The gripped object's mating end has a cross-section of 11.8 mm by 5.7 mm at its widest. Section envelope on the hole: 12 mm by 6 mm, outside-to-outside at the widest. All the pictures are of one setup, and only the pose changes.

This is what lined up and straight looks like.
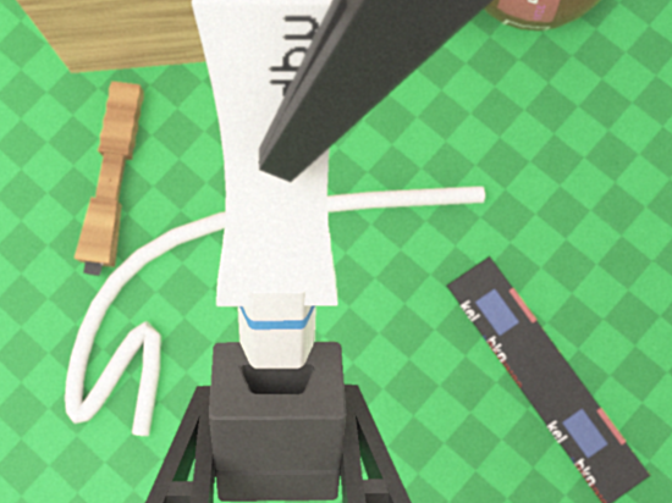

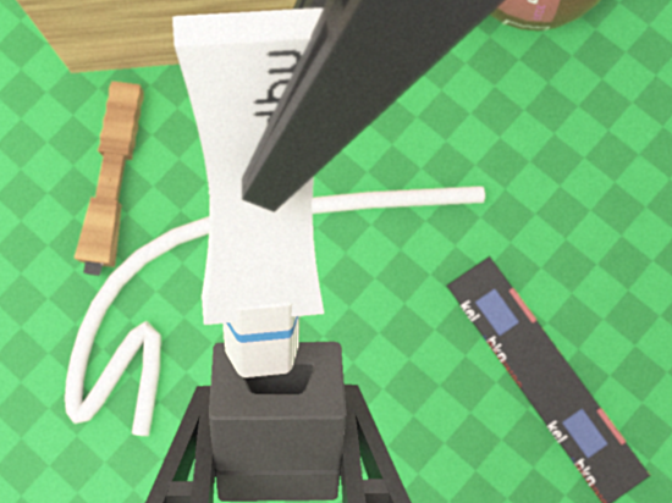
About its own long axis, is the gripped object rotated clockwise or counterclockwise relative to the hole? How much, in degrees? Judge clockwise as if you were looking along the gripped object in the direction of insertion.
6.4° counterclockwise

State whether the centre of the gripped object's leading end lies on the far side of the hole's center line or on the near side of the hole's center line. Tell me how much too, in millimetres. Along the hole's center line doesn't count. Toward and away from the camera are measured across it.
0.1 mm to the far side

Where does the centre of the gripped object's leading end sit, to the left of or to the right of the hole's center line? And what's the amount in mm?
2.2 mm left

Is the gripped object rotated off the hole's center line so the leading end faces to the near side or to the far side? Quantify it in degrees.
3.6° to the far side

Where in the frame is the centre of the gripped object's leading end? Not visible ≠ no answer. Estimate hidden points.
(263, 360)

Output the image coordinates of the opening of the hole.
(277, 377)

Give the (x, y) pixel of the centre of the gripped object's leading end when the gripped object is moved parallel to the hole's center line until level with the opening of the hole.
(264, 377)

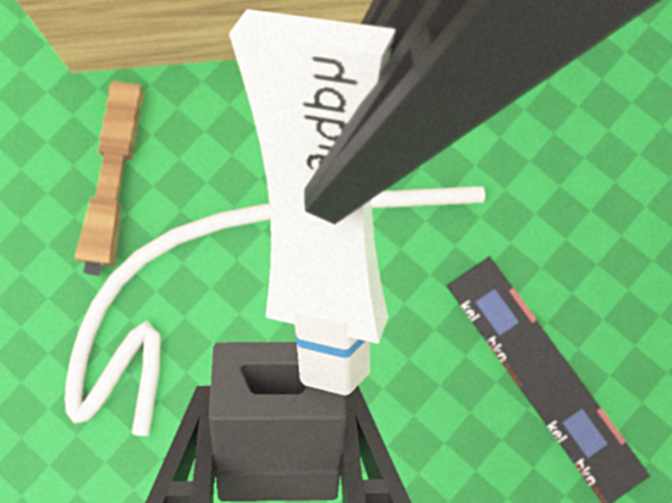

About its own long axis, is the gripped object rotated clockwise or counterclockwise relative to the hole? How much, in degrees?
20.8° clockwise

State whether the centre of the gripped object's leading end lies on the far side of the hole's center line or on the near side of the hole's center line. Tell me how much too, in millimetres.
0.9 mm to the near side

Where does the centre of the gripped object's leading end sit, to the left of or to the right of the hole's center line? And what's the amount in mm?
8.4 mm right

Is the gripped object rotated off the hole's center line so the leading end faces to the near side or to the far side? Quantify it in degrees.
0.4° to the near side

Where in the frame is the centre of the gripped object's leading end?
(330, 376)

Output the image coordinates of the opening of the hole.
(277, 377)

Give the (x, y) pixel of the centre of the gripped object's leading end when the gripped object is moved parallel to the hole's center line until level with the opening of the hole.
(329, 384)
